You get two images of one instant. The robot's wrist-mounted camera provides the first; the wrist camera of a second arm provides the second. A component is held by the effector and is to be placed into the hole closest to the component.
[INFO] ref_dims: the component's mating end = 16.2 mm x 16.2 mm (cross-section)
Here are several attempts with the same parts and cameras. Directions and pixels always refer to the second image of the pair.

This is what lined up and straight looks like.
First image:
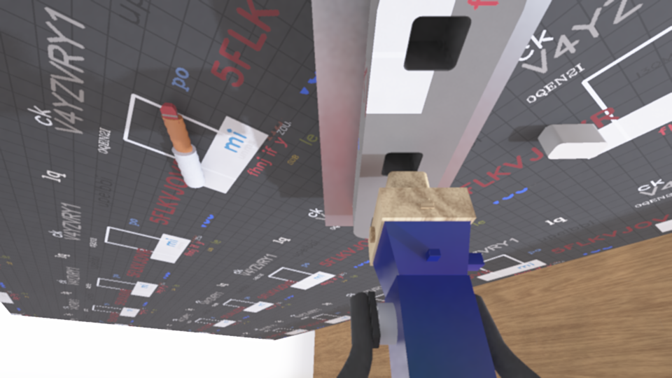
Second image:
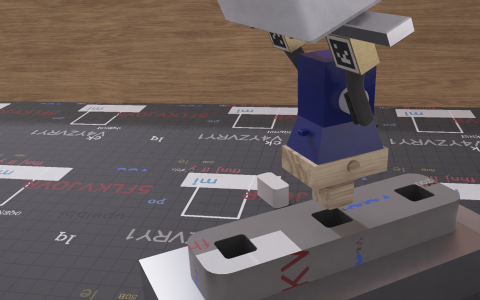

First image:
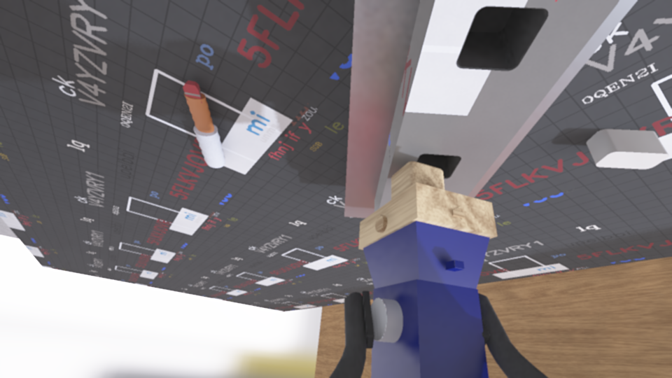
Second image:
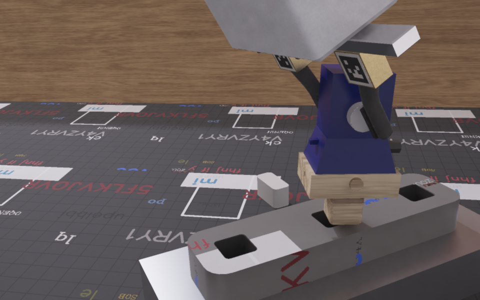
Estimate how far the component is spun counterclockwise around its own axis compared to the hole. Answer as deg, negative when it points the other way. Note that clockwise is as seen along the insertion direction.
-21
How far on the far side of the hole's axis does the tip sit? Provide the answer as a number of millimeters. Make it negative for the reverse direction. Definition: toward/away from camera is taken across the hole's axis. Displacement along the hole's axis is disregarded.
-6.6
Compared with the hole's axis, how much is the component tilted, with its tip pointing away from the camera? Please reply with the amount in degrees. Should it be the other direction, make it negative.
-3
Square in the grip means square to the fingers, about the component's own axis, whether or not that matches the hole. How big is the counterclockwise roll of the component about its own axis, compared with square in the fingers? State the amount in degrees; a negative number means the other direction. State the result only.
-20
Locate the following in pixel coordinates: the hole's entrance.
(332, 217)

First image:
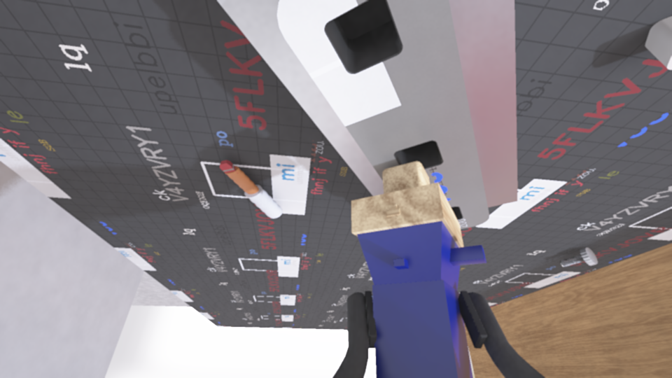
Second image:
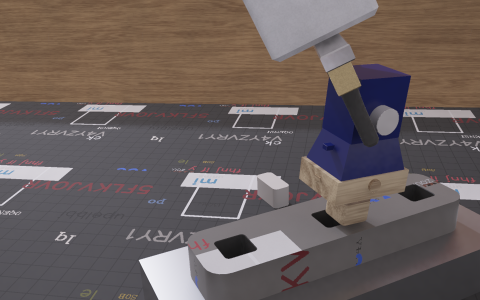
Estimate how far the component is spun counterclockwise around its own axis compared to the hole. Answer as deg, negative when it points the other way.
1
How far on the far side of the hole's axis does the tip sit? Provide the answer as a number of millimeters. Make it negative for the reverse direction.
-3.5
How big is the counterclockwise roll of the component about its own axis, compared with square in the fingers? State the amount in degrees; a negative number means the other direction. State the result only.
29
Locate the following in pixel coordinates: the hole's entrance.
(332, 217)

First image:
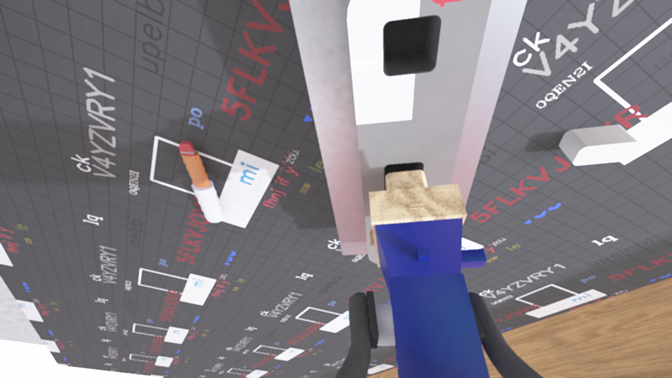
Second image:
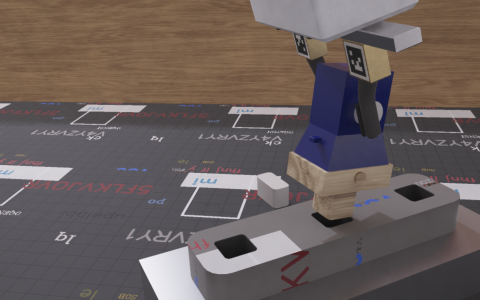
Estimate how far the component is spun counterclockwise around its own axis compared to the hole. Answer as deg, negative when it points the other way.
2
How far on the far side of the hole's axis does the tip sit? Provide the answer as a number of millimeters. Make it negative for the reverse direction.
0.0
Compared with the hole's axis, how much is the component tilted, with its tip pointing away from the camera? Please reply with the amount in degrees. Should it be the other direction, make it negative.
-5
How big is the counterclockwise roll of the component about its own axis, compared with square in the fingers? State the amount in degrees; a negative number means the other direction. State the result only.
10
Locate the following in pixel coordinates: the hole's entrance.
(332, 217)

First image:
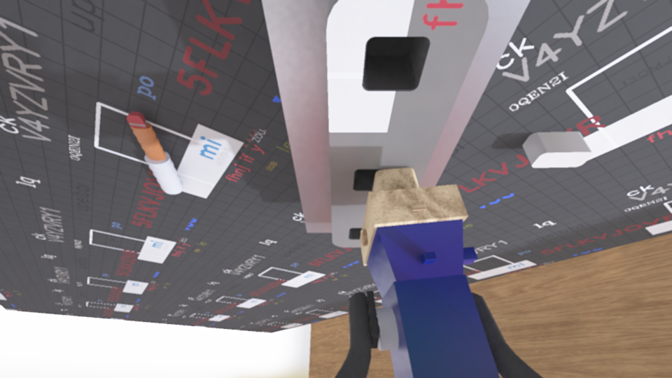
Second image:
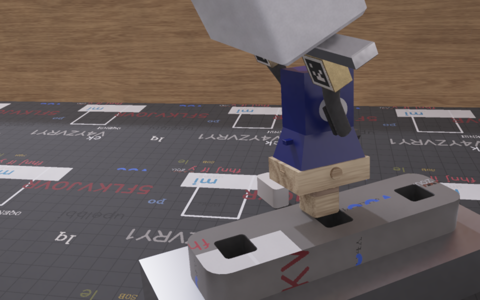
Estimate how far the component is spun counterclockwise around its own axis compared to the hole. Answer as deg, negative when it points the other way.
0
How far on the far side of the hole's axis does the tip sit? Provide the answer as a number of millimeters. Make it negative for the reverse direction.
5.0
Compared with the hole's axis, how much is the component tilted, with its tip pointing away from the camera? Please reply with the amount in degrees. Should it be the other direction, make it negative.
-6
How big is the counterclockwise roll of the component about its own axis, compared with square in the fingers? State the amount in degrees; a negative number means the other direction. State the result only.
0
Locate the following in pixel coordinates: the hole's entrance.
(332, 217)

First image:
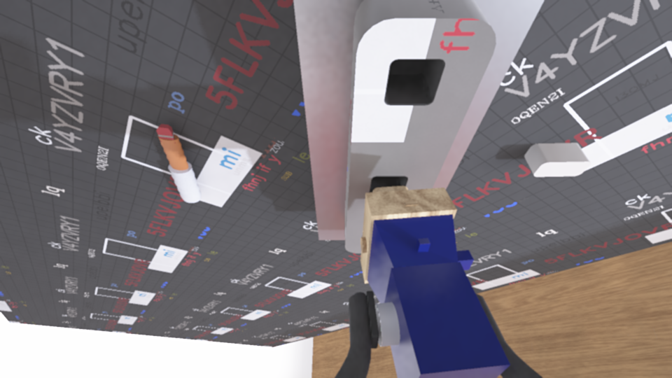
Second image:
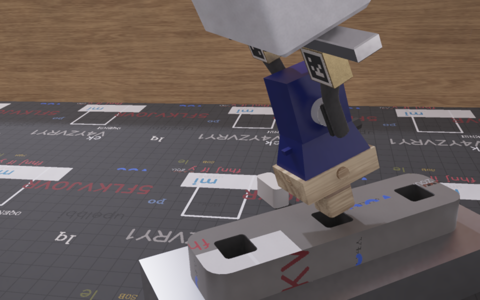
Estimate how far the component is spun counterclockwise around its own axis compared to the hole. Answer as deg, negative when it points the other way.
0
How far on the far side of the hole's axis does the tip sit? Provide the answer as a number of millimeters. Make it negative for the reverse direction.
1.0
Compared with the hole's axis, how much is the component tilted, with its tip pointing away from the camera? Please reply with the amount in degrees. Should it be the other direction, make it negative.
4
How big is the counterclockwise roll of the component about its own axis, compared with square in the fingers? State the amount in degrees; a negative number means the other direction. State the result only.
1
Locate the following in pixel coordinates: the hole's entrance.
(332, 217)
